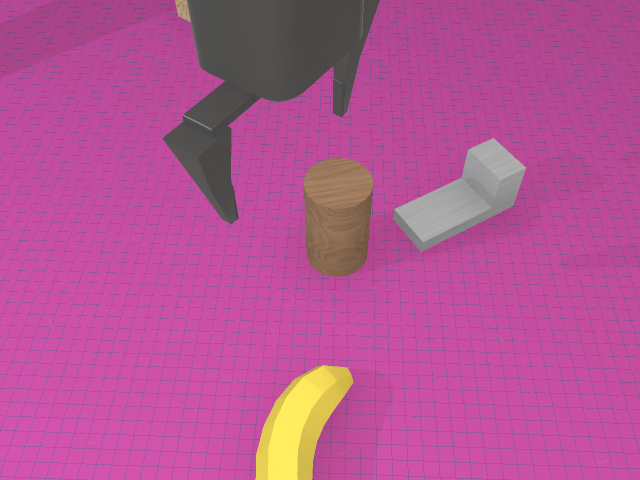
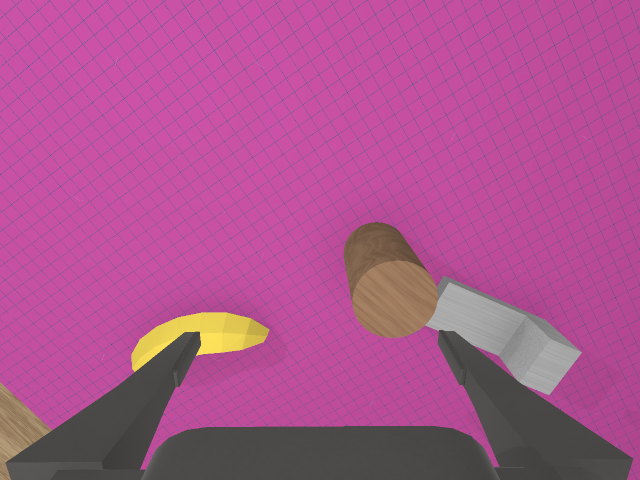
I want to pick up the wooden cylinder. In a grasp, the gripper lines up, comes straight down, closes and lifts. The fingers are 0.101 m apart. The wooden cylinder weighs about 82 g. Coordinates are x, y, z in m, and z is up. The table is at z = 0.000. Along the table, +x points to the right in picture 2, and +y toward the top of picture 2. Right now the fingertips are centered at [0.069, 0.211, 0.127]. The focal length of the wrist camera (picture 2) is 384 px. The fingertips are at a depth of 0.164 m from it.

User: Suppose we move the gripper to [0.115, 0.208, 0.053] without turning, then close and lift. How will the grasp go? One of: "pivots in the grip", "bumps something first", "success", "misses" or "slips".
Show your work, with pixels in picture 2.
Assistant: Open fingertips: [312, 276] and [477, 275]
Their height above the table: 0.053 m
Way in: clear.
The fingers overlap it by 0.025 m from their tips.
Width at the pads: 0.047 m
Once gripped, the pads press on it about 5° from head-on.
Weight: about 82 g
Center of mass: [383, 273], 0.004 m horizontally from the middle of where it's gripped
The pads can hold that.
Answer: success

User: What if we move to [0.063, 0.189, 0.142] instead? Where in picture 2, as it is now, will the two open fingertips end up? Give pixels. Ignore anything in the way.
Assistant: [180, 406] and [430, 405]

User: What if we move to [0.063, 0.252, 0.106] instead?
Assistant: [192, 233] and [418, 232]

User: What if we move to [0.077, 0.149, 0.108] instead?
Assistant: [237, 421] and [430, 420]

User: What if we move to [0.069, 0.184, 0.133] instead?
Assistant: [202, 401] and [436, 400]
